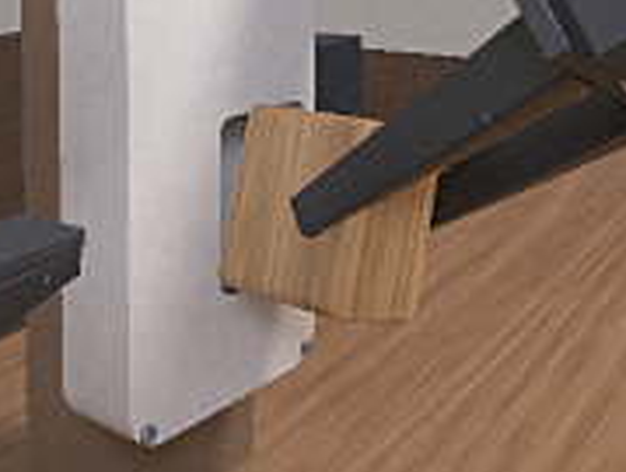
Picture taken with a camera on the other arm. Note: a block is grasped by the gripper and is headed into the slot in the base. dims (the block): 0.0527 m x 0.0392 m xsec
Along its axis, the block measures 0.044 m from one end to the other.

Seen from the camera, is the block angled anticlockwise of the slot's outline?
No
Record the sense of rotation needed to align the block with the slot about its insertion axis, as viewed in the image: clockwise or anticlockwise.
anticlockwise
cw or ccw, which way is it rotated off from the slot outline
cw
